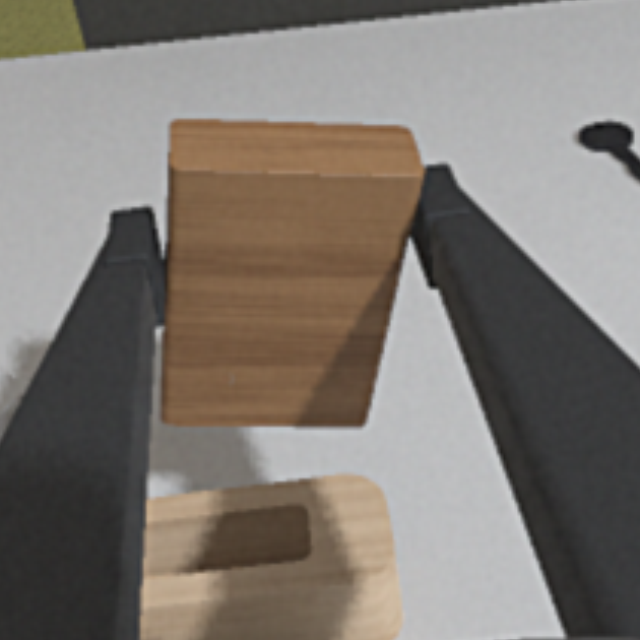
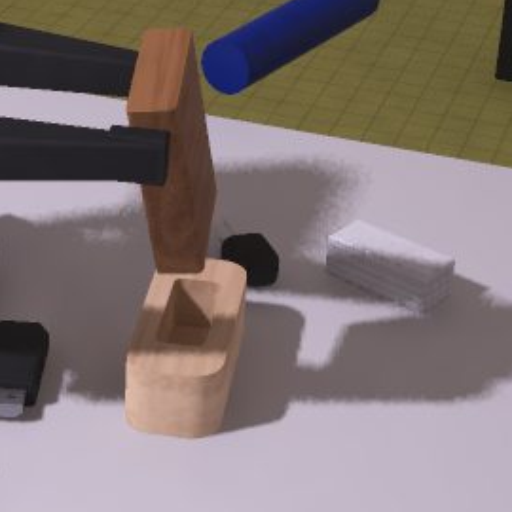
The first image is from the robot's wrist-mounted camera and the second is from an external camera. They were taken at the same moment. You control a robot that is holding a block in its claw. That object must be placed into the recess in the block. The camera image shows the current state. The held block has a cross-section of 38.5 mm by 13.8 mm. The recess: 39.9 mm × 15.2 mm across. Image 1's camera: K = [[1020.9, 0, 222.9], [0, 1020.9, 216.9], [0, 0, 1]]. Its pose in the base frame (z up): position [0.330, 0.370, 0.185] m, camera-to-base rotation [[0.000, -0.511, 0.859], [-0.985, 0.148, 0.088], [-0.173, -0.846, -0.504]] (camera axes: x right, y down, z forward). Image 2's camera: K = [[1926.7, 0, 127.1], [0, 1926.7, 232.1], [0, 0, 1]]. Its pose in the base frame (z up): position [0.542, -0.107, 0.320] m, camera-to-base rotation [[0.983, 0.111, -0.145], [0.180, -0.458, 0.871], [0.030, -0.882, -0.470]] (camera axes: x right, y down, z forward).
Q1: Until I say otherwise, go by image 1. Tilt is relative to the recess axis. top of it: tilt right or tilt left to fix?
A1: left
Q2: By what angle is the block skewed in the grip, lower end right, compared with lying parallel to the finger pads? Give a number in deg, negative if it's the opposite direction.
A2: -11.7
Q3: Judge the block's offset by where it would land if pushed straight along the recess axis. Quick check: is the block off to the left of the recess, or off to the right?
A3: It's off to the right.
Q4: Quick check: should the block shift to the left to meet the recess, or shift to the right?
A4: It should shift to the left.
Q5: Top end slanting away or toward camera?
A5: toward
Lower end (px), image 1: [262, 398]
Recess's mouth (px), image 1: [214, 541]
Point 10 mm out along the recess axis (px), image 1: [206, 507]
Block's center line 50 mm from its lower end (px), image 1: [289, 187]
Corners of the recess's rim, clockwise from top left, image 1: [124, 525], [307, 502], [312, 559], [117, 582]
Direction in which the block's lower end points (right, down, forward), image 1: [-0.06, 0.78, 0.62]
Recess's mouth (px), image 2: [189, 311]
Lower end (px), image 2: [187, 230]
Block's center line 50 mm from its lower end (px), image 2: [163, 91]
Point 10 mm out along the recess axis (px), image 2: [190, 283]
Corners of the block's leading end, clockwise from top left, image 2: [171, 188], [217, 187], [203, 274], [155, 274]
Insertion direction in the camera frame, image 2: [-0.03, 0.88, 0.47]
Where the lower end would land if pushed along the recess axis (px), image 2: [181, 337]
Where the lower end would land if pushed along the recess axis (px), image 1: [289, 531]
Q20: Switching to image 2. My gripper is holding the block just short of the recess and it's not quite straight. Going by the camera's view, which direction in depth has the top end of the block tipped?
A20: Toward the camera
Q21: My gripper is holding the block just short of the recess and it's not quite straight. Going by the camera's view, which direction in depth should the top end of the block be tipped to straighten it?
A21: Away from the camera
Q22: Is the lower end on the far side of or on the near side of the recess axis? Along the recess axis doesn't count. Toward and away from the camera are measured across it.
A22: Near side
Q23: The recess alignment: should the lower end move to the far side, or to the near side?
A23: Far side
